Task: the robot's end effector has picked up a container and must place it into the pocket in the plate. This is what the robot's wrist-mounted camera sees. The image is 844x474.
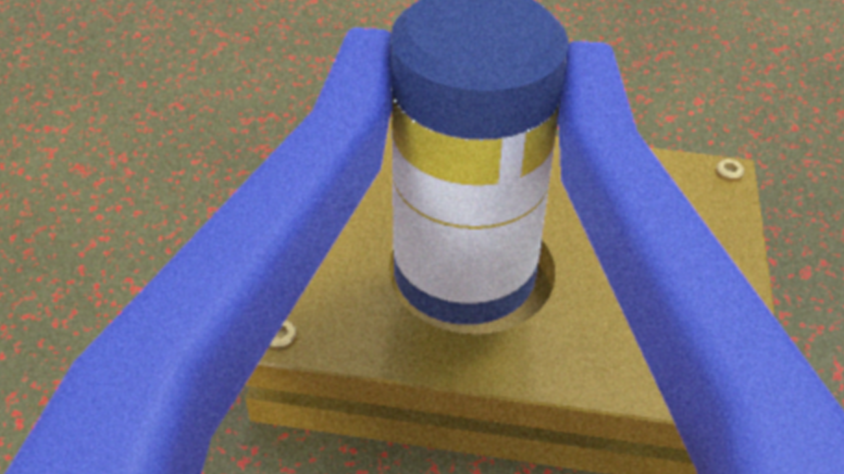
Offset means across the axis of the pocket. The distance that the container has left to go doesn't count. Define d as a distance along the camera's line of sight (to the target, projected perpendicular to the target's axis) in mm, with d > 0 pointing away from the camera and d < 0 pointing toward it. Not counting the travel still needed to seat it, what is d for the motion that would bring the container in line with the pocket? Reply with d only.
10
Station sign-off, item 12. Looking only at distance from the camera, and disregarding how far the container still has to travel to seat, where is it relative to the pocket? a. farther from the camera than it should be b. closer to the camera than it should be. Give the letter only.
b
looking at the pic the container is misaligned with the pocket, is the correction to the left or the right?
to the right
